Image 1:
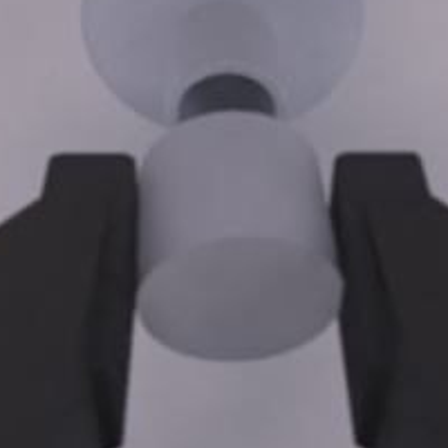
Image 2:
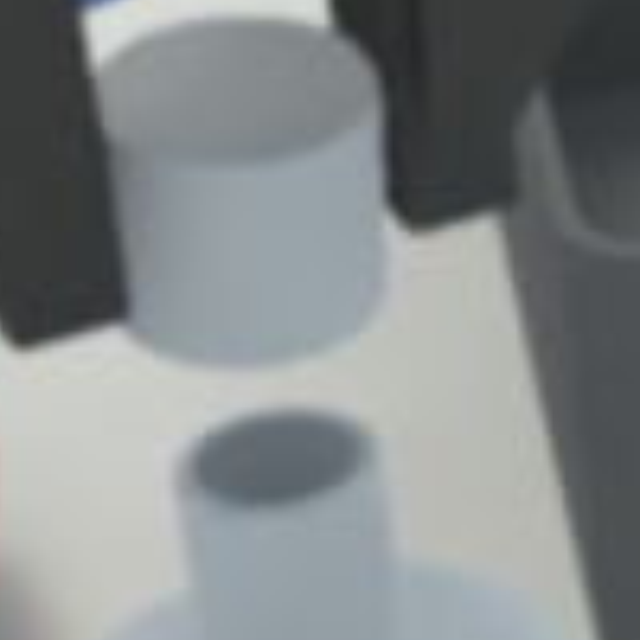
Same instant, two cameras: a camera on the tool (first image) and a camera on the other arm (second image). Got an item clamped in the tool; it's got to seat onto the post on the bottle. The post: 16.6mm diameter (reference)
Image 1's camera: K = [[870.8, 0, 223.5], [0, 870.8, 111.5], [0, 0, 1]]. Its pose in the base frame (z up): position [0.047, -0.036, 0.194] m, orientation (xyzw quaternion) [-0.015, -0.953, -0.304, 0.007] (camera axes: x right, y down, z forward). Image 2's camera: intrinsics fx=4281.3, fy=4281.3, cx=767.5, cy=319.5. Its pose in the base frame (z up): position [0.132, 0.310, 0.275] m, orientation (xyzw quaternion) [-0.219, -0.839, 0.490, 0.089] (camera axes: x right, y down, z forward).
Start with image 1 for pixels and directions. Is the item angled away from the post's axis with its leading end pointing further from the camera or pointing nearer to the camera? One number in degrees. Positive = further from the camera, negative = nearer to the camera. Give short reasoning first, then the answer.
Leading end at (229, 177)
10 mm back along its center line: (235, 241)
If it were straight, that would be at (231, 234)
The difference has a component of 7.1 px further from the camera
At about 6.56 px/mm, that's 7.1 / 6.56 = 1.1 mm
Its rear end leans asin(1.1 / 10) = 6° that way, so its leading end points nearer to the camera
So: -6
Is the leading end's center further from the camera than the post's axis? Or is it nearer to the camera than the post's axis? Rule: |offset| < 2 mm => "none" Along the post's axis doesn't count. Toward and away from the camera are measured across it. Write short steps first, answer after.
Image 1: leading end at (229, 177), post at (226, 115)
Image 2: leading end at (247, 291), post at (276, 458)
Let g be the gap along the axis, d the offset away from image 1's camera, and s the offset to the right in image 1
s ≈ 0.0 mm
In image 1 it looks 7.5 mm out along the axis: 0.58 g + 0.81 d = 7.5
In image 2 it looks 13.2 mm out along the axis: 0.85 g - 0.5 d + 0.16 s = 13.2
Solving: g = 14.8 mm, d = -1.3 mm
So: none
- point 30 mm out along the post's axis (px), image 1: (233, 278)
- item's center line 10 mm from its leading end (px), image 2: (239, 183)
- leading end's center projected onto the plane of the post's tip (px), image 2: (270, 451)
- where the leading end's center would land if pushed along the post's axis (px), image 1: (226, 107)
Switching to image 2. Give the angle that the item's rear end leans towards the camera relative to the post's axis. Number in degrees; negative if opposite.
5
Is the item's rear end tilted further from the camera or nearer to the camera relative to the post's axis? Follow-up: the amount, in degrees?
5° nearer
